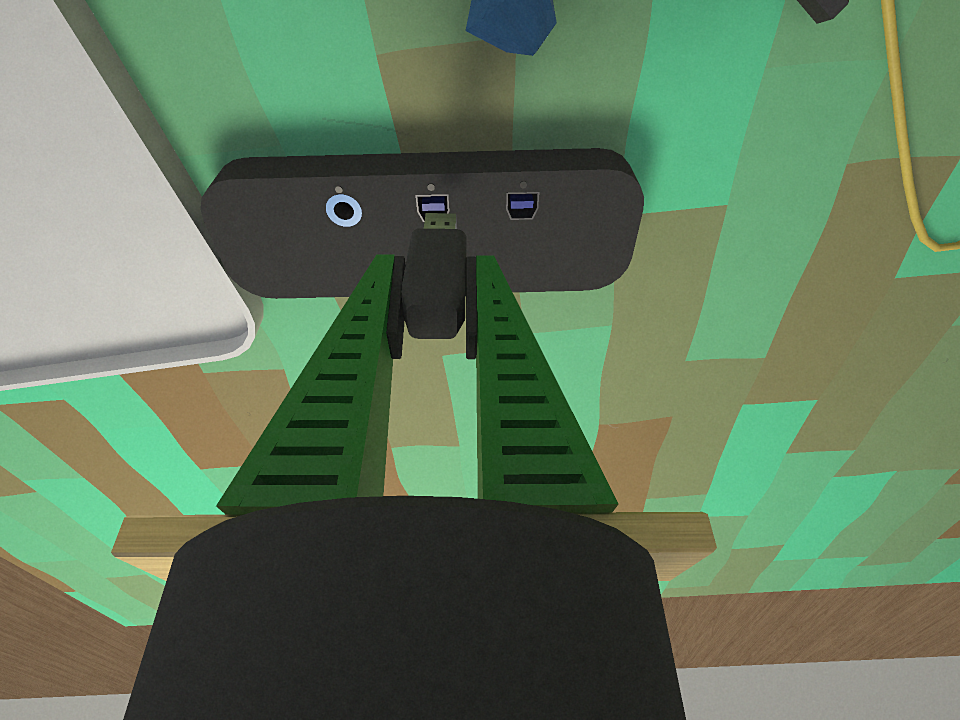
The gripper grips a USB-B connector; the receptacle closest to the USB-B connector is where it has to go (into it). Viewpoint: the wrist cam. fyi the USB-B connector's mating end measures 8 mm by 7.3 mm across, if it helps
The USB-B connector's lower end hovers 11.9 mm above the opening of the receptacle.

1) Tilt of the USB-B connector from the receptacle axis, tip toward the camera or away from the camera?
away

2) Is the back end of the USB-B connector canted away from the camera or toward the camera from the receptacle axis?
toward

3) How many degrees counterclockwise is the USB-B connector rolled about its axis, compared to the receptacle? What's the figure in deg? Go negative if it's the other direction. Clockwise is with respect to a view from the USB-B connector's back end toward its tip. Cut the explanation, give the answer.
-2

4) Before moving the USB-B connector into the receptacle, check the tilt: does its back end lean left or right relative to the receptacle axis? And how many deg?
left, 1°

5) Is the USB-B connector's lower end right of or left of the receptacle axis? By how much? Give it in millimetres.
right, 2.6 mm

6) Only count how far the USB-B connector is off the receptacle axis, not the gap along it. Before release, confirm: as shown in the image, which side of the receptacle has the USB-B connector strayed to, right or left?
Right

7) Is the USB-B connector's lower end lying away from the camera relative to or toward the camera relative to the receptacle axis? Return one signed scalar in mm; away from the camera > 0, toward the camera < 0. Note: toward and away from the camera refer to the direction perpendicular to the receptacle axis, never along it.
-1.9

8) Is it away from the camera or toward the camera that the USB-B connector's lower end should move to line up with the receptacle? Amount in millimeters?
away, 1.9 mm
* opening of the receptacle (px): (433, 208)
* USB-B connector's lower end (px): (441, 225)
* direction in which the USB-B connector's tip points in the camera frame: [0.00, -0.69, 0.73]
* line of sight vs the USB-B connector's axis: 29°
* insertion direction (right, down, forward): [-0.02, -0.71, 0.70]
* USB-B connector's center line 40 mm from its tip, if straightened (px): (435, 324)
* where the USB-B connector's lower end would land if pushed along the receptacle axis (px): (442, 203)
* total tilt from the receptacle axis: 2°
